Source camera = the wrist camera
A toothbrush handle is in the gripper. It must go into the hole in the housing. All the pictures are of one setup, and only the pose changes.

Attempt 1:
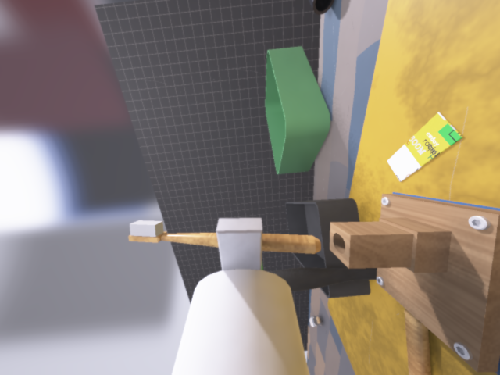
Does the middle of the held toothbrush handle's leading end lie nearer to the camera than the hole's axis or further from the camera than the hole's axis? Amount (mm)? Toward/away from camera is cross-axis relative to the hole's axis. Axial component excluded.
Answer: Further, 4.1 mm
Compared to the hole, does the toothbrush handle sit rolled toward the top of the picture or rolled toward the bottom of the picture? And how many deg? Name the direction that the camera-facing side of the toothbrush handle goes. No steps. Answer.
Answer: Down, 1 deg
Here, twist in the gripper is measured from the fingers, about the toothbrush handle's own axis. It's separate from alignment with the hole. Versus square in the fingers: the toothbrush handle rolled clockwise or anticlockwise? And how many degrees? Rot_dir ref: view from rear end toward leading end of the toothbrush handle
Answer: Anticlockwise, 22 deg
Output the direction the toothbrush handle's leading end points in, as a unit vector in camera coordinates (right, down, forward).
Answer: [0.99, 0.00, -0.15]

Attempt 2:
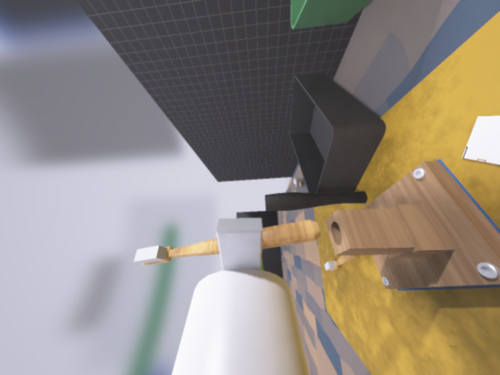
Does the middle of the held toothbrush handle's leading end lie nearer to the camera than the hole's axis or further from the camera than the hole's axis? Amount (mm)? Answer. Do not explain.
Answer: Nearer, 1.1 mm
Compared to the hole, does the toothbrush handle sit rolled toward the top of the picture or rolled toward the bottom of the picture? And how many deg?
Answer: 0 deg
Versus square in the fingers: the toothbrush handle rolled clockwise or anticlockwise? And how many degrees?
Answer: Clockwise, 28 deg
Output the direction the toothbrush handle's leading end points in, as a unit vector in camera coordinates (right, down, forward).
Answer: [0.94, -0.23, -0.23]

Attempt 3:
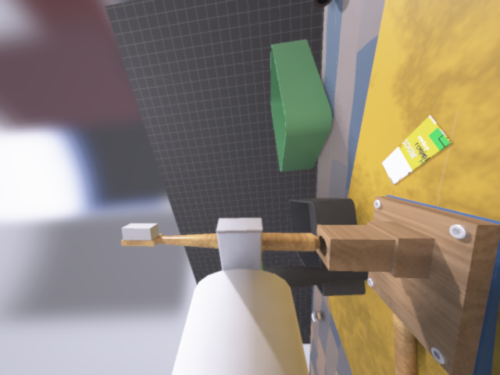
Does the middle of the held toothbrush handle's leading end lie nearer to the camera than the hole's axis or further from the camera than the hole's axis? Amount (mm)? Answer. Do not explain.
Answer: Further, 4.0 mm
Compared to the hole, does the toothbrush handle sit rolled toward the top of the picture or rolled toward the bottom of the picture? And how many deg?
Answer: Down, 3 deg
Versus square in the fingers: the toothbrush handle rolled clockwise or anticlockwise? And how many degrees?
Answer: Anticlockwise, 19 deg
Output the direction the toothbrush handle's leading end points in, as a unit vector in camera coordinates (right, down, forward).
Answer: [1.00, -0.01, -0.07]

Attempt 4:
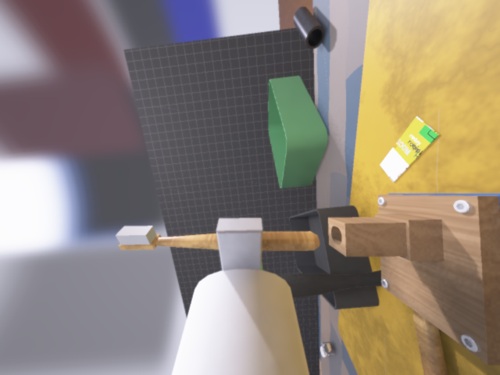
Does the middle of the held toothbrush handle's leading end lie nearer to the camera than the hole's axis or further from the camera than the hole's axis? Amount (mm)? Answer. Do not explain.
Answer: Further, 4.5 mm
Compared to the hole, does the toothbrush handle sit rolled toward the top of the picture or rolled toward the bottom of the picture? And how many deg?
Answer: Down, 31 deg
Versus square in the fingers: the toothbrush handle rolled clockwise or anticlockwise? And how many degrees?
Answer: 0 deg
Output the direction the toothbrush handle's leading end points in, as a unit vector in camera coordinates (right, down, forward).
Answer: [1.00, -0.02, -0.04]

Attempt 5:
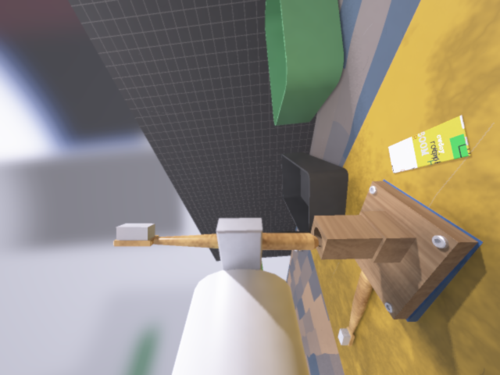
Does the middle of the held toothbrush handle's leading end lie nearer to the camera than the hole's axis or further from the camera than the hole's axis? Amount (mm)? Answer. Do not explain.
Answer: Nearer, 2.7 mm
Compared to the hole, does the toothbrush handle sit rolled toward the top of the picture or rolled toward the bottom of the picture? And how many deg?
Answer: Up, 27 deg
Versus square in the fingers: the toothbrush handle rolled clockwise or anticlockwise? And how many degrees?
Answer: Anticlockwise, 27 deg
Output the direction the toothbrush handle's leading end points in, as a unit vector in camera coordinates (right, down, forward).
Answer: [1.00, 0.01, 0.01]
